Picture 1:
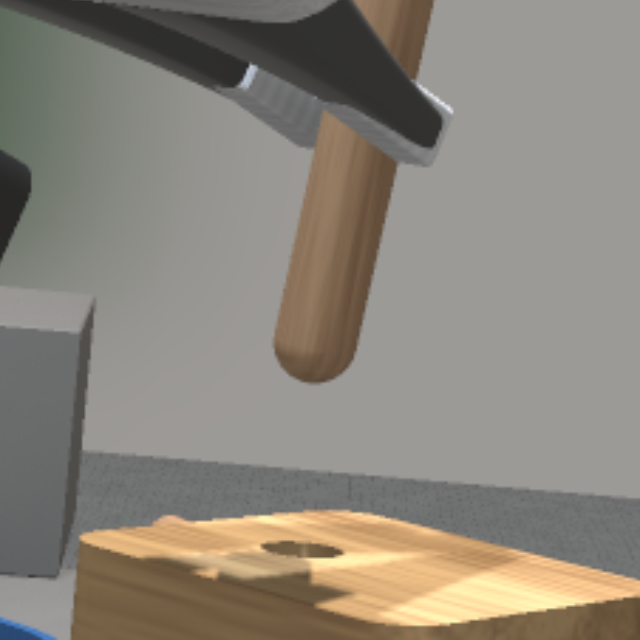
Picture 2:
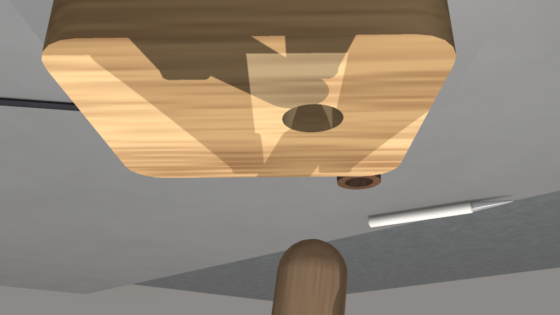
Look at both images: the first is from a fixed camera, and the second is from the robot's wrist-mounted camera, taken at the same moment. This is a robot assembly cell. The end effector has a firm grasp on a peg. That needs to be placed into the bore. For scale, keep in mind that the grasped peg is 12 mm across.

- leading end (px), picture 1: (306, 381)
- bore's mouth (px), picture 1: (302, 549)
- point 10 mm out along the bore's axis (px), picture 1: (309, 483)
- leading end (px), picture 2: (315, 240)
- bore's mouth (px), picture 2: (312, 119)
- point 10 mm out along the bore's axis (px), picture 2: (314, 165)
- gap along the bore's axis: 25.4 mm
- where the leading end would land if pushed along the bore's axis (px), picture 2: (311, 112)
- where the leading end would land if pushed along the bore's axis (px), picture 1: (289, 551)

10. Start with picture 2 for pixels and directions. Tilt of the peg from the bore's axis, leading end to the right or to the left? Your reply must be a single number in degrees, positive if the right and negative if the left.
8

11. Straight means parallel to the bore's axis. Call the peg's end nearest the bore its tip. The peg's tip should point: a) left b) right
a

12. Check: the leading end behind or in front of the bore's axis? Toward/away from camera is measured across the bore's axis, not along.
in front

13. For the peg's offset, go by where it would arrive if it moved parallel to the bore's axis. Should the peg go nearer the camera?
No

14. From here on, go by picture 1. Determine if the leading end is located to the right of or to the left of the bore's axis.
left

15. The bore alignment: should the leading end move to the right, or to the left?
right
